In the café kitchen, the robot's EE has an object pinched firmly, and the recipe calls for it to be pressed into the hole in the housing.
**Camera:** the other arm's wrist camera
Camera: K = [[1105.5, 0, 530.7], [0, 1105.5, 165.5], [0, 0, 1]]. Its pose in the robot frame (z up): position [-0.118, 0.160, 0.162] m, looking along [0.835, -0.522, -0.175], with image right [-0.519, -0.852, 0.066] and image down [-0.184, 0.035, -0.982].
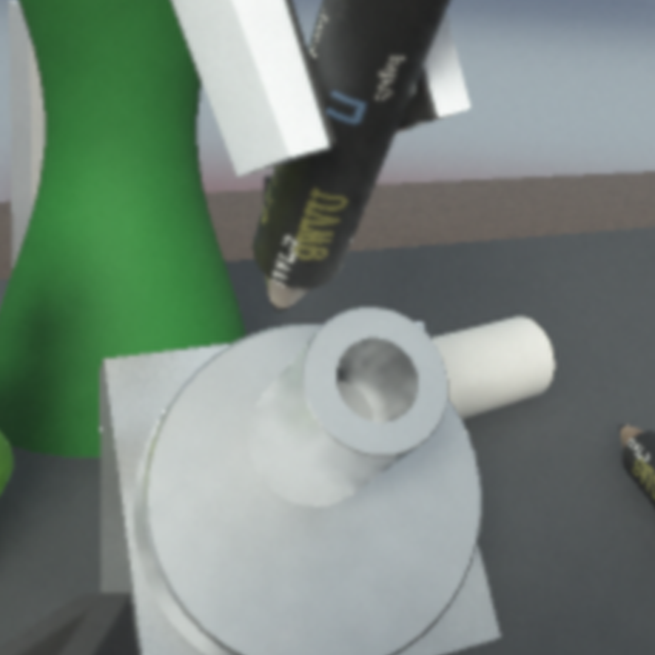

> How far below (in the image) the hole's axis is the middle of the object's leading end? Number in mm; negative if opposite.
-10.9

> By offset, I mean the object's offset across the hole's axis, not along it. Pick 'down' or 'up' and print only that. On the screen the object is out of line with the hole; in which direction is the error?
up

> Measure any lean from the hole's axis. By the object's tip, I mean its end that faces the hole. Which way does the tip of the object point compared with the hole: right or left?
Right

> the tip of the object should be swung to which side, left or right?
left

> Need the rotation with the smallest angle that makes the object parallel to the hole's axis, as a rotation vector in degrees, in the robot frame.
[3, -8, 3]

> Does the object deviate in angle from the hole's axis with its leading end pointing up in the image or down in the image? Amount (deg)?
Down, 7 deg

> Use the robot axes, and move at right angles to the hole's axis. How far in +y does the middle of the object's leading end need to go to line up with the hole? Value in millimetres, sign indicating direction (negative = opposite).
-18.0

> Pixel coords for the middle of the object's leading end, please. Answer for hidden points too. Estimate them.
(278, 310)

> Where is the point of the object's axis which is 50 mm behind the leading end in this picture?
(328, 165)

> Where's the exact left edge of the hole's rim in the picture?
(336, 372)

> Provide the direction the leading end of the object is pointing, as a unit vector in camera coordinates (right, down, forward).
[-0.34, 0.59, 0.74]

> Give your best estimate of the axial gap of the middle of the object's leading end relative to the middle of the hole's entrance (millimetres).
0.3 mm

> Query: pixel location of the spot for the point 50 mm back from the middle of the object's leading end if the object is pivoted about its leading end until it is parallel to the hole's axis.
(359, 201)

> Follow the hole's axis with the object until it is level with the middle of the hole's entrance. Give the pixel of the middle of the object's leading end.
(277, 310)
